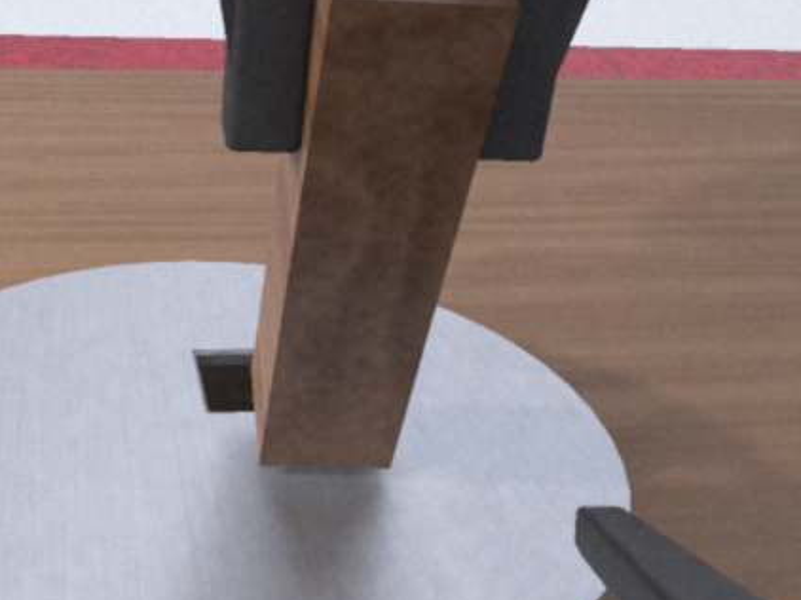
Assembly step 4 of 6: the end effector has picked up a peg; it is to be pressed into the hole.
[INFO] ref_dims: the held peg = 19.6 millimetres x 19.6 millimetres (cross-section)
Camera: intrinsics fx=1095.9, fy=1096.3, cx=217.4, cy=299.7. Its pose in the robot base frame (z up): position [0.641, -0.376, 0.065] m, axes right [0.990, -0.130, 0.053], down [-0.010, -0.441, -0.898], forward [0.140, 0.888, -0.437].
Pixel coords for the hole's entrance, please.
[259, 378]

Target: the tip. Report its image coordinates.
[318, 417]

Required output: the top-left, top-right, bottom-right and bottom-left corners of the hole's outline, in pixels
[195, 351], [305, 349], [329, 407], [209, 410]

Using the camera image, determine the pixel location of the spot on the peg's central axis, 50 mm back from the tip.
[373, 145]

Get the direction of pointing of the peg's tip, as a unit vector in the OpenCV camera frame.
[-0.07, 0.74, 0.67]

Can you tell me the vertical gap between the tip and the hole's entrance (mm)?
4.4 mm

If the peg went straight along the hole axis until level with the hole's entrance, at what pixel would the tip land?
[315, 441]

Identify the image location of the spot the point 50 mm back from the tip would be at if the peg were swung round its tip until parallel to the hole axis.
[353, 98]

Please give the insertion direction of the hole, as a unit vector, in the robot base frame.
[0.00, 0.00, -1.00]

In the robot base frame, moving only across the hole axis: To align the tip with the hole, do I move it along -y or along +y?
+y

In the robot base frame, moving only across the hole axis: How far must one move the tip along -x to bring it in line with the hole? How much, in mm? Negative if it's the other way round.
5.6

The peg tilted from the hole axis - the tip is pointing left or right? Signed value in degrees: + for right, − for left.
-3.0

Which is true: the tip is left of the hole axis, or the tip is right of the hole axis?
Right

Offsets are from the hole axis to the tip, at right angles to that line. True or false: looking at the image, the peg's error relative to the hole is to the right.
True

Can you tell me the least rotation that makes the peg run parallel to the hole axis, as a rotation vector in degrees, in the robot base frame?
[-16, 1, 0]

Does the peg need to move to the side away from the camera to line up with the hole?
Yes

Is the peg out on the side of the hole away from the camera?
No

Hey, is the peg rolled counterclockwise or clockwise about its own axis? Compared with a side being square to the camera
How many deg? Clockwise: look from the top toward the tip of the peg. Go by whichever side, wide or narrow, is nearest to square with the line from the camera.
Counterclockwise, 14.2 deg

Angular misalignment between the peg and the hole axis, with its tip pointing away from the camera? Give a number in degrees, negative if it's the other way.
16.0

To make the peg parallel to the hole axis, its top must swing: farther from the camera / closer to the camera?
Farther

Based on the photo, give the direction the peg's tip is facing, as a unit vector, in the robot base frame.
[0.01, 0.28, -0.96]

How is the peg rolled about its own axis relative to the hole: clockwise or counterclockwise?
Clockwise

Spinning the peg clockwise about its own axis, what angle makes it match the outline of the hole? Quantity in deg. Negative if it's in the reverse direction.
-4.7
